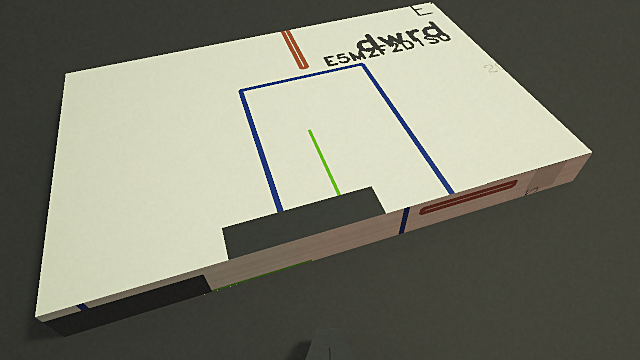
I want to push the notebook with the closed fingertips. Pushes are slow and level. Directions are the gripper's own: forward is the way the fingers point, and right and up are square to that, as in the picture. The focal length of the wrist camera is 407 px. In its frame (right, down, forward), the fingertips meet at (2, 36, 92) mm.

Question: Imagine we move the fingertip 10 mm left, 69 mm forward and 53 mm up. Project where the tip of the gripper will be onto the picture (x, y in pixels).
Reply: (297, 96)

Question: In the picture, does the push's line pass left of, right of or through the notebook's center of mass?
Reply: Through it

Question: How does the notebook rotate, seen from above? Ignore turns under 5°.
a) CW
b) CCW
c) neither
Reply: c

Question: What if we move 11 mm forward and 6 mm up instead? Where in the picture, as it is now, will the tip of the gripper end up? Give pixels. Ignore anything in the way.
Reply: (328, 291)
